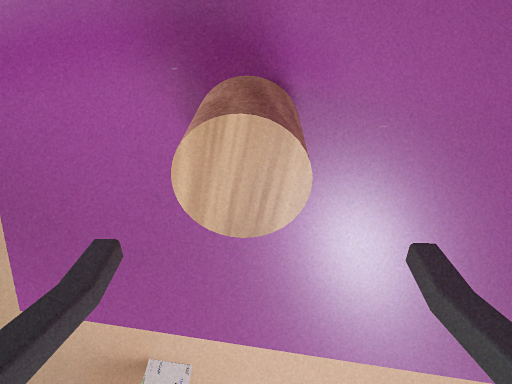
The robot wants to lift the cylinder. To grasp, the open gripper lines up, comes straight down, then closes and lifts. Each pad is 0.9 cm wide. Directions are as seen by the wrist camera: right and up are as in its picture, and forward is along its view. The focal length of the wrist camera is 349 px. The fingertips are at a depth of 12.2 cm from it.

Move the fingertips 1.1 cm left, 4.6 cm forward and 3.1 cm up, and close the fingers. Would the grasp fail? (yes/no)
no
